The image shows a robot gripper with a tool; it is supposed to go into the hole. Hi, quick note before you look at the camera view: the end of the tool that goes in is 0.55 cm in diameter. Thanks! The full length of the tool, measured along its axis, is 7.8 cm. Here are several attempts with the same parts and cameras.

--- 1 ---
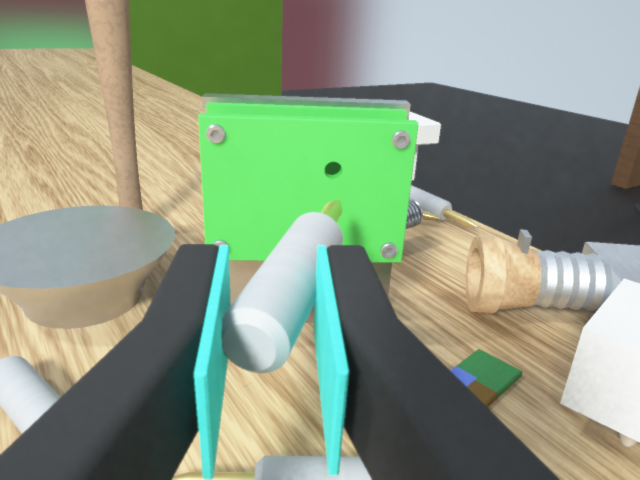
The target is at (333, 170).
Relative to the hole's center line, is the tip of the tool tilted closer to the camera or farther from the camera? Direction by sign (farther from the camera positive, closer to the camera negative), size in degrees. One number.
5

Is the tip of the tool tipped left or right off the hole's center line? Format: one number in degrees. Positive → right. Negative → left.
16

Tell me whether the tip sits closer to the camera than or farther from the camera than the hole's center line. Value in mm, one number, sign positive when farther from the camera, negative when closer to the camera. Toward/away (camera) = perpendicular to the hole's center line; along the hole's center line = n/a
4.2
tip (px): (339, 200)
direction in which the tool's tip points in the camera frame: [0.24, -0.41, 0.88]

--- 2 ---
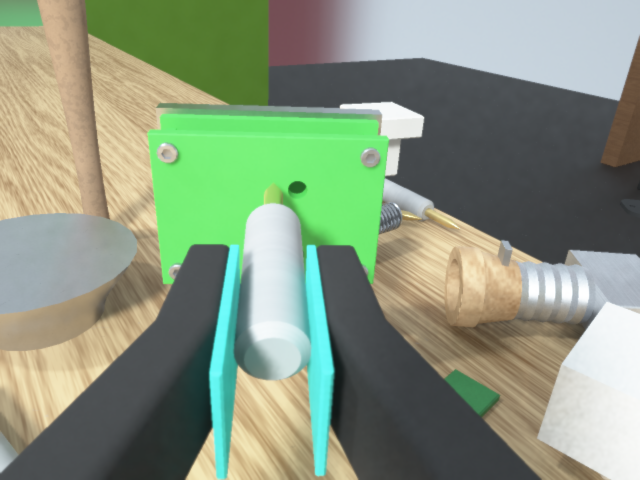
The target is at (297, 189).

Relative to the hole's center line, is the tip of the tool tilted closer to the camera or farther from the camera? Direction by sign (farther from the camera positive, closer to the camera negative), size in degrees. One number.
-2

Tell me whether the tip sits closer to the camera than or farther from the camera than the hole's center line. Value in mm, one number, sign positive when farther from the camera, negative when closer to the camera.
-2.7
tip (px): (273, 183)
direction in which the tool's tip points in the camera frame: [-0.08, -0.50, 0.86]

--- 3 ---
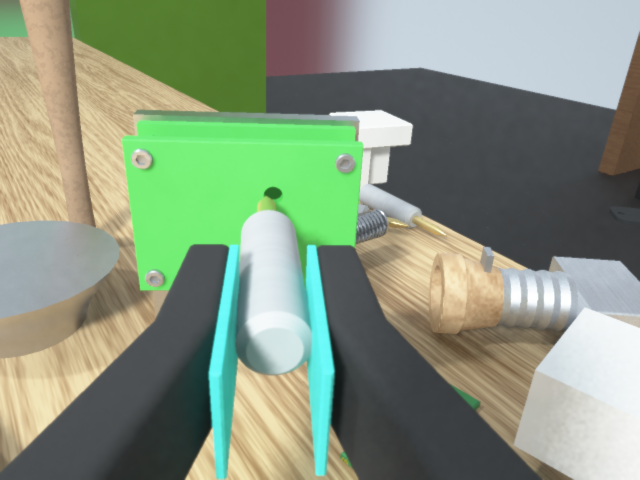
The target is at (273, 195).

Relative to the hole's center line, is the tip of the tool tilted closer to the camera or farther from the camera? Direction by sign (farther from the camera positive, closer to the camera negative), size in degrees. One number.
1

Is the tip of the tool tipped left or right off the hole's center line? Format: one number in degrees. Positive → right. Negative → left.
-2
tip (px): (266, 197)
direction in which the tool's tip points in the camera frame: [-0.11, -0.43, 0.90]

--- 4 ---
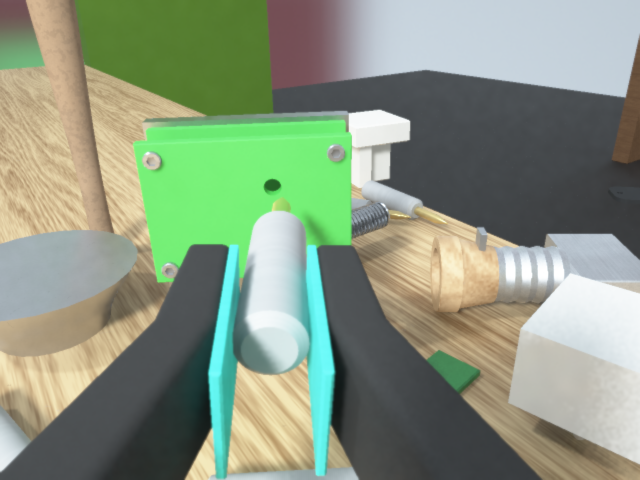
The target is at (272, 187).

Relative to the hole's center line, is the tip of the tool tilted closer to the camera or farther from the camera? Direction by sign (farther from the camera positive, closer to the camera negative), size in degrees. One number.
0

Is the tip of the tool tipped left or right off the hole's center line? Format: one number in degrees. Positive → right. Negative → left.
2

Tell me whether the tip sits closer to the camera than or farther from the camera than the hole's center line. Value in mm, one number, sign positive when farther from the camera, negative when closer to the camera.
-2.3
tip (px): (282, 198)
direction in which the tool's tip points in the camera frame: [-0.04, -0.42, 0.91]

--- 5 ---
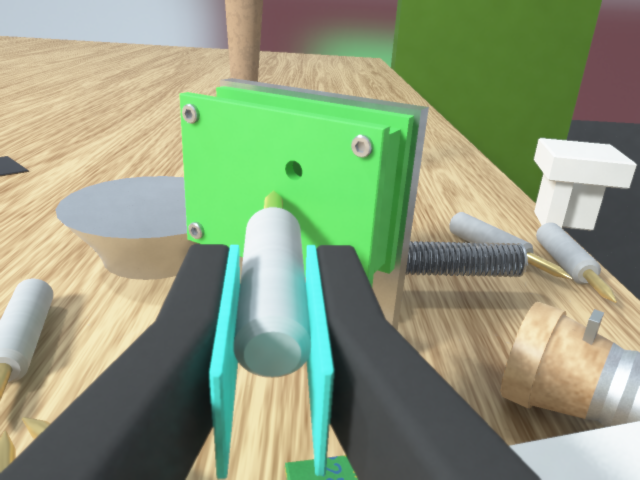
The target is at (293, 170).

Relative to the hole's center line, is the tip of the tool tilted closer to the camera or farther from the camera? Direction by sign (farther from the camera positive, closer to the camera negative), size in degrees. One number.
28

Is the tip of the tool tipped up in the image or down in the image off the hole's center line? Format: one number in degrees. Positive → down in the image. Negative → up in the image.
-19

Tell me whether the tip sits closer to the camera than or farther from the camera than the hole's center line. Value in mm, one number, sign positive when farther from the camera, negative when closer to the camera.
10.0
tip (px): (273, 191)
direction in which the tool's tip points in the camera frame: [-0.08, -0.46, 0.89]

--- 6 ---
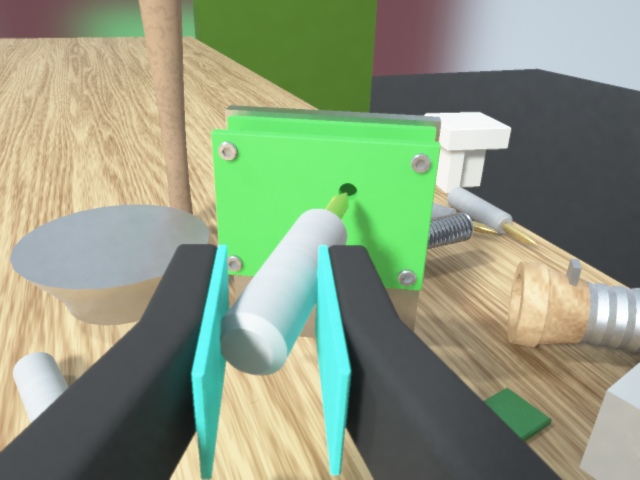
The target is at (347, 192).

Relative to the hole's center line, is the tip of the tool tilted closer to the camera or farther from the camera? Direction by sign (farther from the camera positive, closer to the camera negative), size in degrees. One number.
-2

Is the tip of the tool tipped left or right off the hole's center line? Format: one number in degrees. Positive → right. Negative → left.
9

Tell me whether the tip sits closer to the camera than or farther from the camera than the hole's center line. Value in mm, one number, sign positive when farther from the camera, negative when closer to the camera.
-2.1
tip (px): (346, 193)
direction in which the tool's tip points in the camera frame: [0.27, -0.44, 0.85]

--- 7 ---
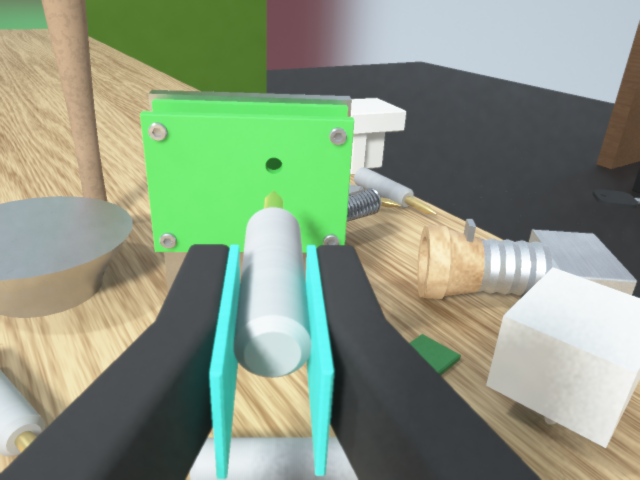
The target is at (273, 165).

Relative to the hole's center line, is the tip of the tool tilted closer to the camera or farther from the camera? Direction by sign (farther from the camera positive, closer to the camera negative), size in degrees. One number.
0

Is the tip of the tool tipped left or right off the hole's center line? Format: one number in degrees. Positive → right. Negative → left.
0

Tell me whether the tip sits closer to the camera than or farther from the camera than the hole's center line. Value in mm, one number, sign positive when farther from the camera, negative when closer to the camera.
0.0
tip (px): (273, 191)
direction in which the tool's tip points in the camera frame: [-0.08, -0.46, 0.89]

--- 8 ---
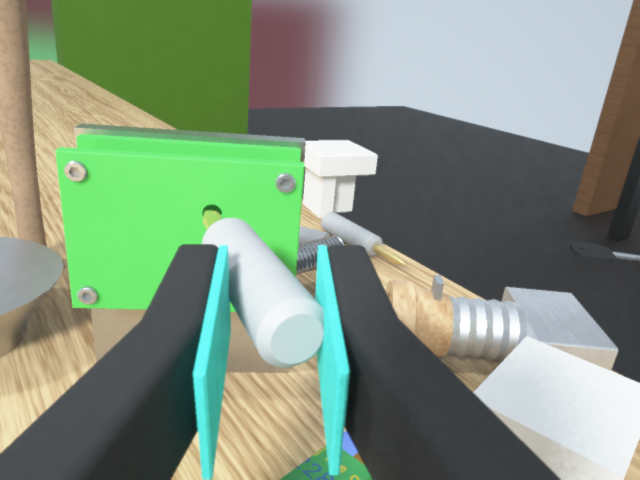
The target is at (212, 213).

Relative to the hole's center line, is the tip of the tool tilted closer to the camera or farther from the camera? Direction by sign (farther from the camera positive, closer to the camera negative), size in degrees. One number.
7

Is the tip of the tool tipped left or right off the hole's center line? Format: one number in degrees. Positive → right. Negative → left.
-16

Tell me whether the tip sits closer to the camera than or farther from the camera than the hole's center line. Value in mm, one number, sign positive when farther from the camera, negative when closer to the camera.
-0.3
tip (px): (206, 211)
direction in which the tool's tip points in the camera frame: [-0.40, -0.34, 0.85]
